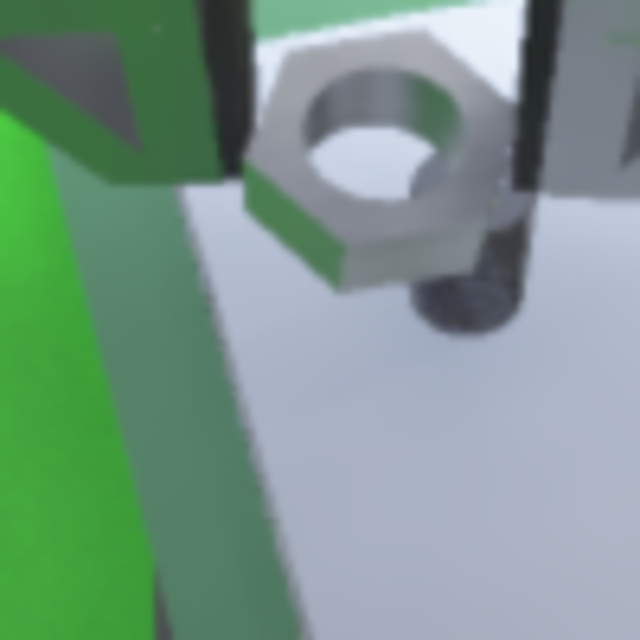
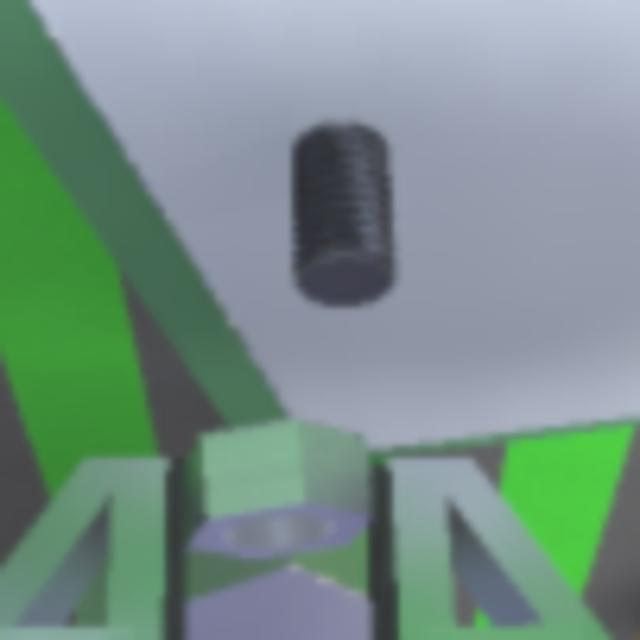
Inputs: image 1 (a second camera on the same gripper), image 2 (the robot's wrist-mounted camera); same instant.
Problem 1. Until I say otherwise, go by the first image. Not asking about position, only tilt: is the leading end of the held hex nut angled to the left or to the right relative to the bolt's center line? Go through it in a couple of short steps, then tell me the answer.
Leading end at (376, 189)
10 mm back along its center line: (395, 70)
If it were straight, that would be at (374, 43)
The difference has a component of 22.3 px to the right
At about 27.66 px/mm, that's 22.3 / 27.66 = 0.8 mm
Its back end leans asin(0.8 / 10) = 5° that way, so its leading end points to the left
So: left
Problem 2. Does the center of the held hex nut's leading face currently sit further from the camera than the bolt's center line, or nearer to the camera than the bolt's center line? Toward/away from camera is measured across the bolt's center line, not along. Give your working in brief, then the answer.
The first image: leading end at (376, 189), bolt at (473, 187)
The second image: leading end at (271, 448), bolt at (344, 283)
Let g be the gap along the axis, d the offset away from the first image's camera, and s the offset to the right in the first image
s ≈ -4.2 mm
In the first image it looks -0.3 mm out along the axis: 0.59 g + 0.81 d + 0.03 s = -0.3
In the second image it looks 9.5 mm out along the axis: 0.85 g - 0.52 d + 0.03 s = 9.5
Solving: g = 7.7 mm, d = -5.9 mm
So: nearer
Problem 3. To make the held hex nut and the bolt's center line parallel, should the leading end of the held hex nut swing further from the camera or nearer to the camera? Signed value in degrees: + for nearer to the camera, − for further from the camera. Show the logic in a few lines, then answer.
If it were straight, the held hex nut would be seen about 36° from end-on
It's seen about 28° from end-on
Its back end leans 36 - 28 = 8° nearer to the camera, so its leading end points further from the camera
So: 8
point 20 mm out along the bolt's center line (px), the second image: (354, 608)
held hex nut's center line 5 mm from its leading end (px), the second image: (279, 530)
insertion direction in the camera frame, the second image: [0.00, -0.93, 0.36]
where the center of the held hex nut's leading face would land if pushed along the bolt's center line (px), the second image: (270, 334)
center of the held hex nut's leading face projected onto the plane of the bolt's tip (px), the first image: (377, 283)
